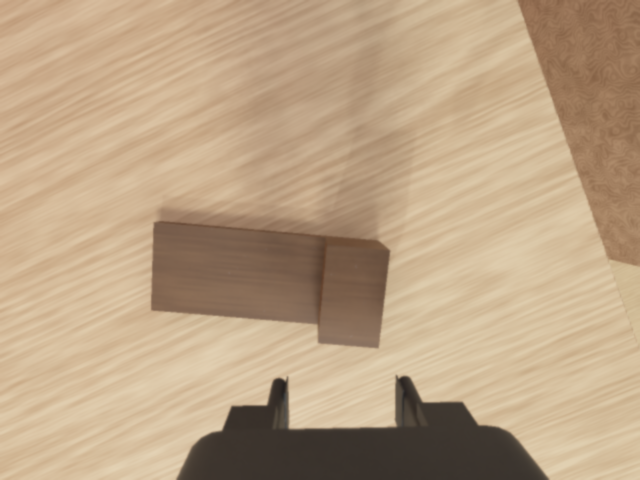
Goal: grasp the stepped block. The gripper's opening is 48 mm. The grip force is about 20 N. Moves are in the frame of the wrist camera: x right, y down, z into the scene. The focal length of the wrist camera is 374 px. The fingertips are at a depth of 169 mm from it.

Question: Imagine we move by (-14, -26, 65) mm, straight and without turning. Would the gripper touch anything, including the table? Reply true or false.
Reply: true

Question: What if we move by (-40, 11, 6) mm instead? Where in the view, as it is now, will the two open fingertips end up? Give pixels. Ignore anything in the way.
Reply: (205, 417) and (307, 415)

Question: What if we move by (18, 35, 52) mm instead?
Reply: (327, 420) and (408, 419)

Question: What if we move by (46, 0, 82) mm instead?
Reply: (367, 347) and (438, 346)

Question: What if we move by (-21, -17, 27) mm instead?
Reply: (253, 344) and (345, 342)

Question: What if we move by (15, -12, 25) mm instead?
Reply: (321, 355) and (413, 354)

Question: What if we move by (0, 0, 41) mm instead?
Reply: (295, 367) and (380, 366)

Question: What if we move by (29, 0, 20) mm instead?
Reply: (349, 382) and (443, 380)

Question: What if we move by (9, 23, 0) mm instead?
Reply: (309, 449) and (415, 447)
